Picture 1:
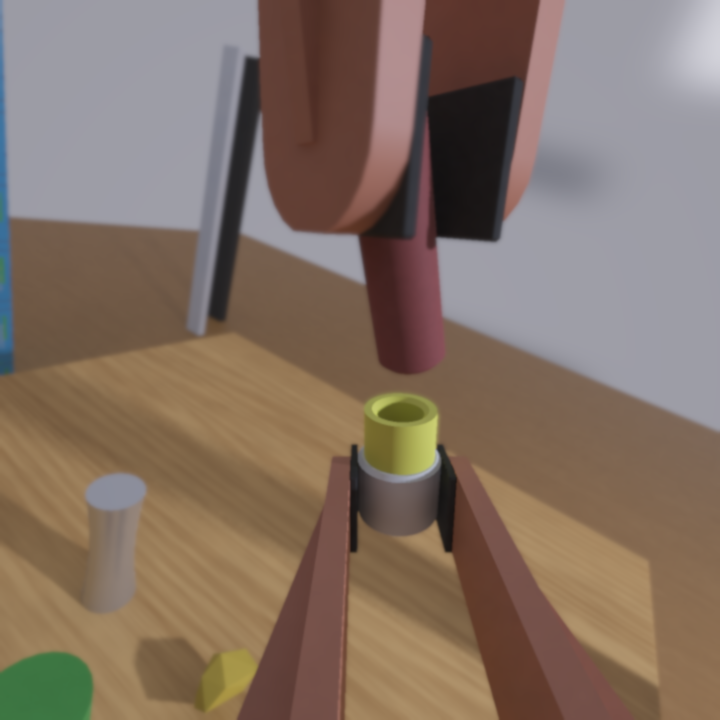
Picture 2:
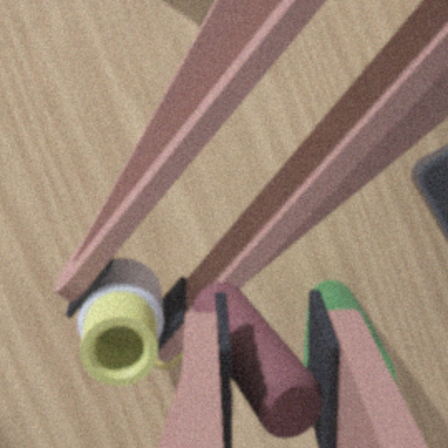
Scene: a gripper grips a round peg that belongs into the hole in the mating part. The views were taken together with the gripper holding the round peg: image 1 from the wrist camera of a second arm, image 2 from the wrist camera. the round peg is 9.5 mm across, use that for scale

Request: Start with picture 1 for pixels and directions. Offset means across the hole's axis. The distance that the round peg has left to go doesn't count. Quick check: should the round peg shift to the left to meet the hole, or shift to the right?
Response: It should shift to the left.

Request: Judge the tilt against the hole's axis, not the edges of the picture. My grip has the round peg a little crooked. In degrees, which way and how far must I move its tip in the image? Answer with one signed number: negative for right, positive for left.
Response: 8°

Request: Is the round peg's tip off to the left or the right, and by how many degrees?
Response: The right, 8°

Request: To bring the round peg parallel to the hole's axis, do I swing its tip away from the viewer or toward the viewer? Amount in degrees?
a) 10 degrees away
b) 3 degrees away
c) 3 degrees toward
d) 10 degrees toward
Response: d

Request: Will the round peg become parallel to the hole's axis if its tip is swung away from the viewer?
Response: No

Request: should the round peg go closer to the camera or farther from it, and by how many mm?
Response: farther from the camera, 27.7 mm
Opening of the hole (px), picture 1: (400, 408)
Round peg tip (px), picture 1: (412, 360)
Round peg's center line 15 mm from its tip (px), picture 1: (399, 257)
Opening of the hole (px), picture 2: (119, 351)
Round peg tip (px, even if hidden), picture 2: (217, 305)
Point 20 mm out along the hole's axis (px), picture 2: (115, 410)
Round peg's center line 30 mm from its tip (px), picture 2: (288, 400)
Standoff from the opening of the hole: 0.0217 m
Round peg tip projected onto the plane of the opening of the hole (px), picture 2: (206, 255)
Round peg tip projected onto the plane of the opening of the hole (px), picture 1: (406, 488)

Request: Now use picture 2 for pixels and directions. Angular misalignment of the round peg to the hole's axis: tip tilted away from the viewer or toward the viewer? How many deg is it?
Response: Away, 1 degree
